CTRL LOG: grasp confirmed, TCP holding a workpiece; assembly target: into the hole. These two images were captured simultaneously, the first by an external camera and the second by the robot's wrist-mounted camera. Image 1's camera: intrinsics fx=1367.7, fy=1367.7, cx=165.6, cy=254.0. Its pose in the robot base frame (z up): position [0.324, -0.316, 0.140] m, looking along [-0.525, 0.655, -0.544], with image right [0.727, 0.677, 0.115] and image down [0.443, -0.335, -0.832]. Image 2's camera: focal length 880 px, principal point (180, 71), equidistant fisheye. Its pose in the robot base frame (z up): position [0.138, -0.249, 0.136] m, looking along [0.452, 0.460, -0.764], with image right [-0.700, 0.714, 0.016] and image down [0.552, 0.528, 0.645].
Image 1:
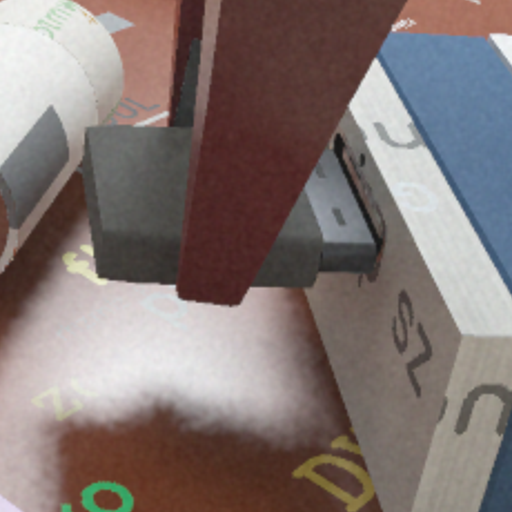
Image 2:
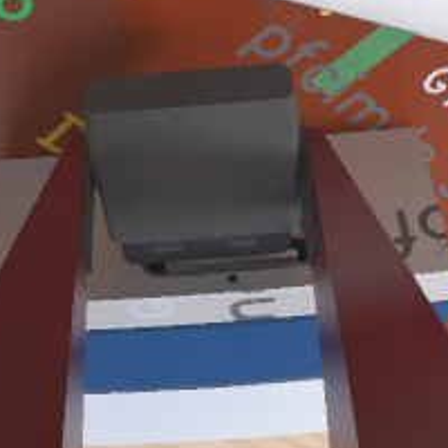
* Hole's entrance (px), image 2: (231, 255)
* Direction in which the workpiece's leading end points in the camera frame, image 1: [0.99, 0.03, 0.16]
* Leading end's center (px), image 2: (207, 249)
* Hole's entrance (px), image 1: (356, 190)
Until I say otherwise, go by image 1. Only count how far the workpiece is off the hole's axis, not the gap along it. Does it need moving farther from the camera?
Yes.
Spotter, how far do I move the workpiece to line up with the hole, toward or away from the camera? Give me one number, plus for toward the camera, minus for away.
-3.6 mm
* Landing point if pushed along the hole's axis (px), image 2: (207, 255)
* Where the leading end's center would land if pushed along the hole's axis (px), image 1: (362, 208)
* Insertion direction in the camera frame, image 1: [0.99, 0.03, 0.16]
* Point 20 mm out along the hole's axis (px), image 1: (235, 186)
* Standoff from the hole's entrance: 1.9 mm
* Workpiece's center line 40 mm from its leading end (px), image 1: (101, 198)
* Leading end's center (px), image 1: (350, 208)
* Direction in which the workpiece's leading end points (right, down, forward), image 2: [0.10, 0.76, 0.64]
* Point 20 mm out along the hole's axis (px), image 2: (225, 186)
